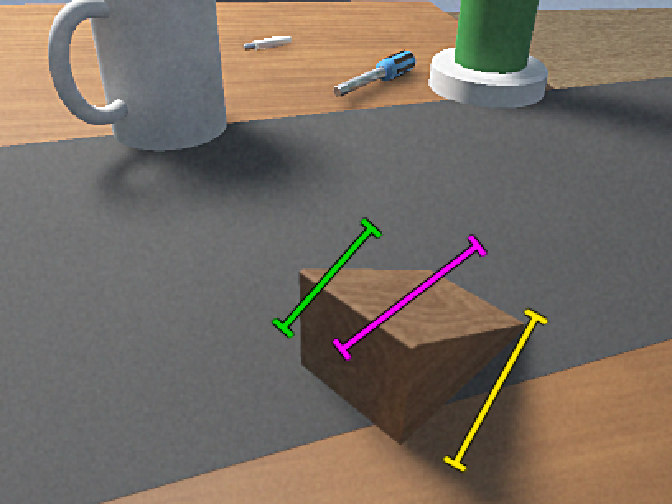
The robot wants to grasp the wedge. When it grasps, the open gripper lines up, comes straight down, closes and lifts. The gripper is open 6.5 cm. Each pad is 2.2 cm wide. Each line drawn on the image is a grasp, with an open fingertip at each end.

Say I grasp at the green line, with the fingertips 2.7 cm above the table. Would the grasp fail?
Yes
